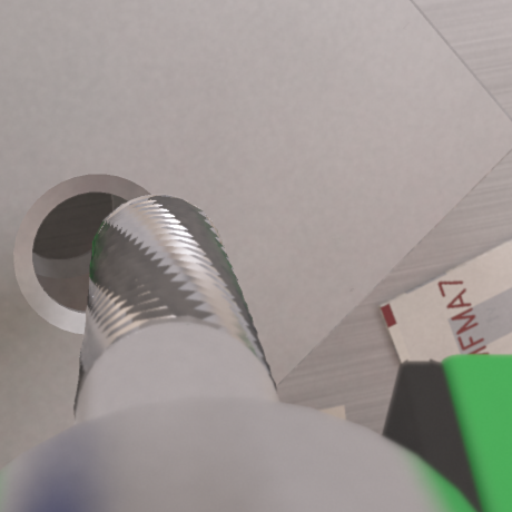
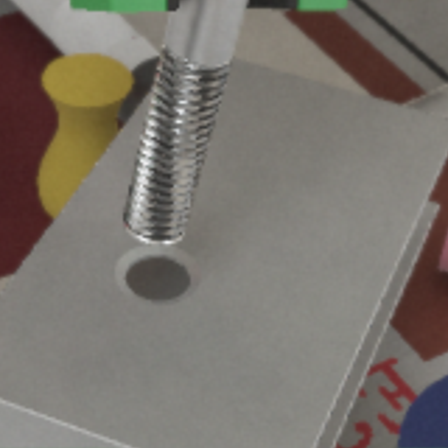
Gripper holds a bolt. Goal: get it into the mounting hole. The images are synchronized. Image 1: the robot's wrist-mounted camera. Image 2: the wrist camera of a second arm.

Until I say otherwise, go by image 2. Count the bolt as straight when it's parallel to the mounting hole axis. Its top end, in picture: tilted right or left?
right

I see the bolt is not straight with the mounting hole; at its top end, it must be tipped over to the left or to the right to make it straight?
It must be tipped to the left.

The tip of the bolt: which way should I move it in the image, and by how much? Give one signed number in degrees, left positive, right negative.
-9°

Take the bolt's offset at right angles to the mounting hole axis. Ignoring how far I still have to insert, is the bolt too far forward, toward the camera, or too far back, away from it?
It's too far forward.

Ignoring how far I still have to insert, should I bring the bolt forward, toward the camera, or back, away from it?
I should bring it back.

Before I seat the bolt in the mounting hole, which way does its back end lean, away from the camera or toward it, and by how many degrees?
Away from the camera, by 5 degrees.

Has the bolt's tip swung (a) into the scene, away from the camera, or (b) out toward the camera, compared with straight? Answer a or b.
b

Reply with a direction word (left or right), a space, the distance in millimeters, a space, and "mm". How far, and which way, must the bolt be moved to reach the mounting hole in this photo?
right 1.3 mm
